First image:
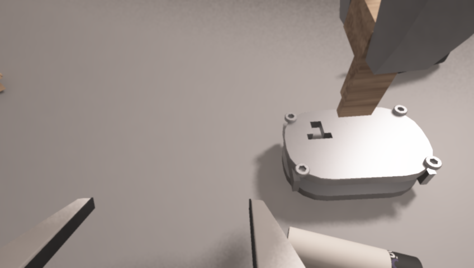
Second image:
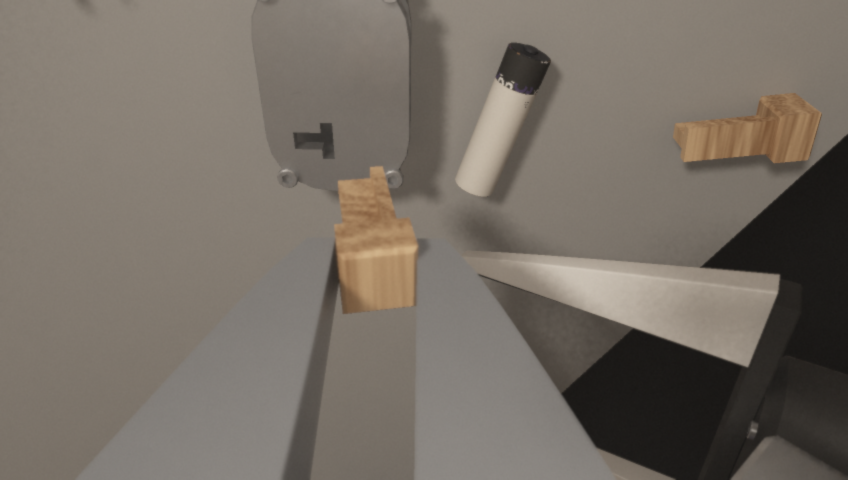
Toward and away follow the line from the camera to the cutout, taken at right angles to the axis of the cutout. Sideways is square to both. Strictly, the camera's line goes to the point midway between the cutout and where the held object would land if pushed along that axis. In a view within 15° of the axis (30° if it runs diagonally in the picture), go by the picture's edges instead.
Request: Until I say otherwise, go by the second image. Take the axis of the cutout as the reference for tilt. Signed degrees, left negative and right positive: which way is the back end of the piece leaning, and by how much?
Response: +10.1°

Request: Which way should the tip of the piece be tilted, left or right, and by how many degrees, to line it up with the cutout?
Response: Right, 10.1 degrees

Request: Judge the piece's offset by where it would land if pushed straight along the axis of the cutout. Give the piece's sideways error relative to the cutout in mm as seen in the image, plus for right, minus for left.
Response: +16.1 mm

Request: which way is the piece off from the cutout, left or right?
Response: right

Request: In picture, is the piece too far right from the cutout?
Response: Yes

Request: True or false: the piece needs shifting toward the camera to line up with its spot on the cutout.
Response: False

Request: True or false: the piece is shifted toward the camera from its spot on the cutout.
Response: True
